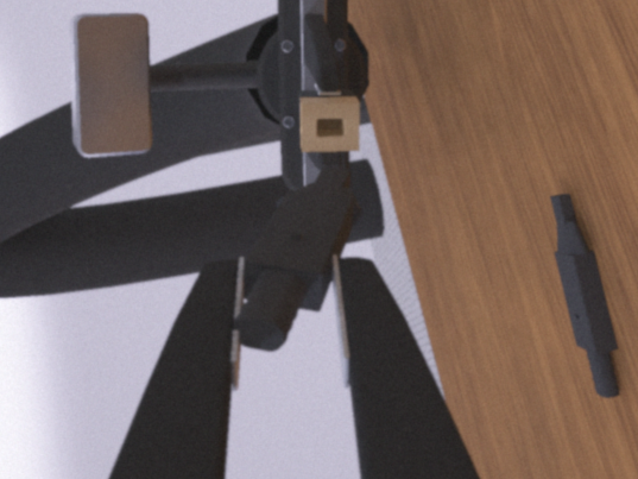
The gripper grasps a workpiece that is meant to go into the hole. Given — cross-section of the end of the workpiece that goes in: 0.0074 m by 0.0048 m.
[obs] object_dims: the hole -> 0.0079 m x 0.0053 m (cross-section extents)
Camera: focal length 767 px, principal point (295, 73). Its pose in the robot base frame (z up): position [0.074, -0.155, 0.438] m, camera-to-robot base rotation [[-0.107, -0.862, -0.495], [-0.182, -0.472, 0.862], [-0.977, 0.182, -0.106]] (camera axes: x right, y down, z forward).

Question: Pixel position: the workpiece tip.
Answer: (336, 176)
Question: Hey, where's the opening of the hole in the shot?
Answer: (330, 127)
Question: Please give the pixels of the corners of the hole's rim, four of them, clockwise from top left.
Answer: (316, 118), (344, 118), (344, 136), (316, 136)
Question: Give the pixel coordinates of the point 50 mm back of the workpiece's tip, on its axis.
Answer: (285, 280)
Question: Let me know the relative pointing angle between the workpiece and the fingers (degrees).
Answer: 16°
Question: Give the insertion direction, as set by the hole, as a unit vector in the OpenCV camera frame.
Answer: [-0.02, -0.14, 0.99]
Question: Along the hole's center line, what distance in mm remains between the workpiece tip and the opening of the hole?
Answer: Hard to tell when looking along the axis: about 16 to 39 mm. A side view would settle it.
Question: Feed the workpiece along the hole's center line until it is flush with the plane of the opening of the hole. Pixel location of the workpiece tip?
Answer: (329, 150)
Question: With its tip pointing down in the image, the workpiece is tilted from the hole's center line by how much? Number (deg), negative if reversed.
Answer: -8
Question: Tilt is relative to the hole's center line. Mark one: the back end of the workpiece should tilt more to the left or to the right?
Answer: right
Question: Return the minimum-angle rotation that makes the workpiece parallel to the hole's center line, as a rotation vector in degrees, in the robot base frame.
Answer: [15, 7, 5]
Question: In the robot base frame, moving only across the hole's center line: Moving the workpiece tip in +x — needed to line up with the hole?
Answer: yes
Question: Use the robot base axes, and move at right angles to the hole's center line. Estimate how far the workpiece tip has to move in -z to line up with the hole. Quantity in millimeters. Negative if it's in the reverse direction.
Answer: 1
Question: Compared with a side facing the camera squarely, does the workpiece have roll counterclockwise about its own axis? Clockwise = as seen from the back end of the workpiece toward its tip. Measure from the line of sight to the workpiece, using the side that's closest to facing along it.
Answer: yes
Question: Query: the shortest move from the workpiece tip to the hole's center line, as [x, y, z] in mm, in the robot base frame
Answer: [6.3, 2.3, -1.3]
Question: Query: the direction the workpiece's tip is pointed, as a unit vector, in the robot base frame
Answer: [-0.25, 0.89, -0.39]
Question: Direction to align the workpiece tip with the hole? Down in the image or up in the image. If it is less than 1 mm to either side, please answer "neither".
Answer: up
